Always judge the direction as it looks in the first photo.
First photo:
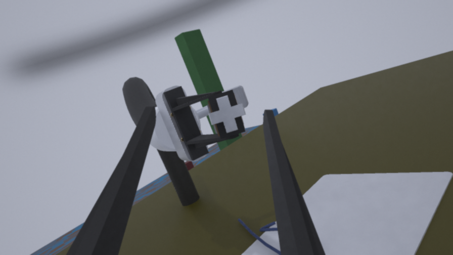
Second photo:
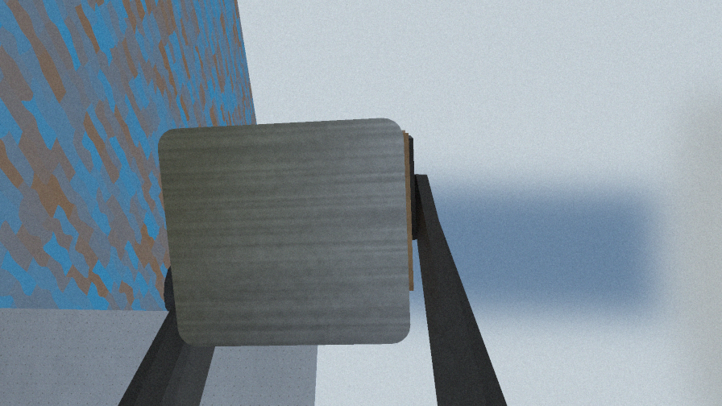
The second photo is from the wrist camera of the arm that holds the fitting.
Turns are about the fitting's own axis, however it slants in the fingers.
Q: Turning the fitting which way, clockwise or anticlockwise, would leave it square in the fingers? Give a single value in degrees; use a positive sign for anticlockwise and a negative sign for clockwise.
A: 4.7
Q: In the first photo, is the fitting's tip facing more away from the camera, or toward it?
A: Toward
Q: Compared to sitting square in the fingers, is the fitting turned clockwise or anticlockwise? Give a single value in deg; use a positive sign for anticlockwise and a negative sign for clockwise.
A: -4.7
